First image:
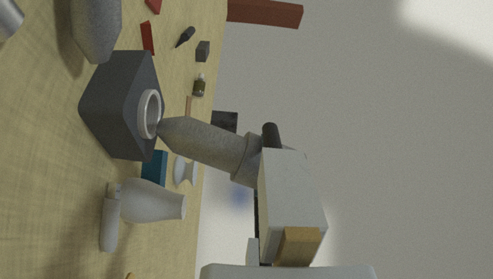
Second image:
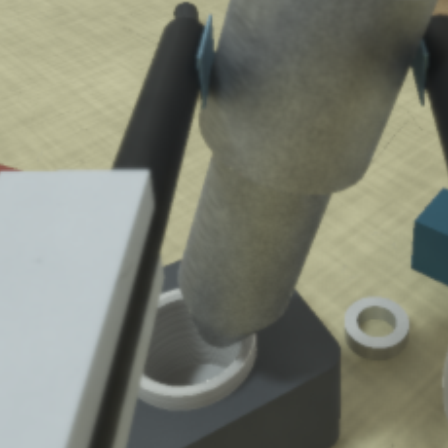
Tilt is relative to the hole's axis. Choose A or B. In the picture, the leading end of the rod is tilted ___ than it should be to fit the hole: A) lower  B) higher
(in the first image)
B
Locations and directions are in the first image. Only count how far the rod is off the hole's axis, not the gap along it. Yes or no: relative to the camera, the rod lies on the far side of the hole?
Yes
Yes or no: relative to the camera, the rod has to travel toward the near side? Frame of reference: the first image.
Yes
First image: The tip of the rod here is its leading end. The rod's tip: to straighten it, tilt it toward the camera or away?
Away, by 7°.
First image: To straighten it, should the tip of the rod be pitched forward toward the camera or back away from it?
The tip should be pitched back away from the camera.
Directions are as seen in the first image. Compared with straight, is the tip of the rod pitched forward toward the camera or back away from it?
The tip is pitched forward toward the camera.
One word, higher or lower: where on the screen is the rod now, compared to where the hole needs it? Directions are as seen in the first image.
lower
